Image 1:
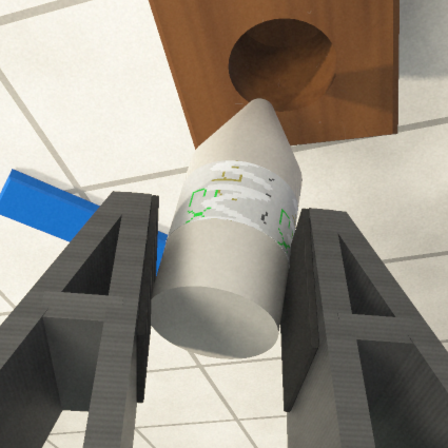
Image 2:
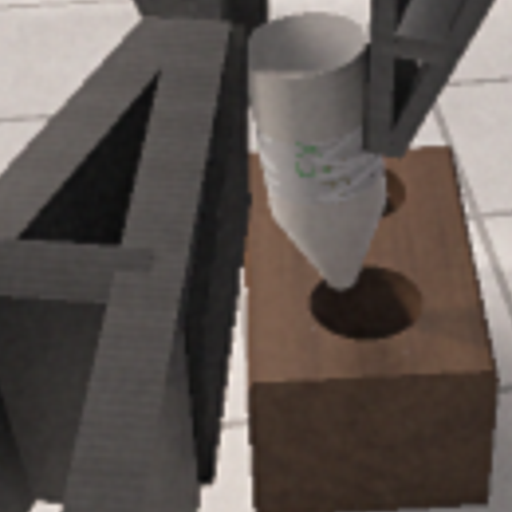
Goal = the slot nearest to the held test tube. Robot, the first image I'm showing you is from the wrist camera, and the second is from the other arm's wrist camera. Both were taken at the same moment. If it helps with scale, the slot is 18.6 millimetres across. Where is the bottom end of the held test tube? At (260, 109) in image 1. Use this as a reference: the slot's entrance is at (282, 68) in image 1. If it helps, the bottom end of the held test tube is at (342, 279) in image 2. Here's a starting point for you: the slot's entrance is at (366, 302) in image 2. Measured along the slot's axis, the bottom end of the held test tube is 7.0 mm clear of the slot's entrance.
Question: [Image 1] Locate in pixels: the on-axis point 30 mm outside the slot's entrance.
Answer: (280, 196)

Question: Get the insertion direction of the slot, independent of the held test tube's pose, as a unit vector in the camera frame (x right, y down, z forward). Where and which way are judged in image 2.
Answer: [-0.05, 0.78, 0.62]

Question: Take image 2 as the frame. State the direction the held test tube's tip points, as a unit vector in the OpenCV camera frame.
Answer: [0.07, 0.78, 0.62]

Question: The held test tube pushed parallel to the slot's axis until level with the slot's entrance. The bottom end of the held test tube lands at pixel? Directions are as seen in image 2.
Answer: (342, 313)

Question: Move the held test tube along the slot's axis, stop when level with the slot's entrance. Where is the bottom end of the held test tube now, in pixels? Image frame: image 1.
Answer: (261, 82)

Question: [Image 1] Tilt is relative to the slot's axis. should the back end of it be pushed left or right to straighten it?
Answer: right

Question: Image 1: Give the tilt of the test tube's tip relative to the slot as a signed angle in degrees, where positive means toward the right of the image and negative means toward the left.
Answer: +7°

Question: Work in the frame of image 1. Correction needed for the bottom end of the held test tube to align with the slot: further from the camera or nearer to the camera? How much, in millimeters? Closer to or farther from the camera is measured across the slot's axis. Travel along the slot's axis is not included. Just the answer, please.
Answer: 3.1 mm nearer
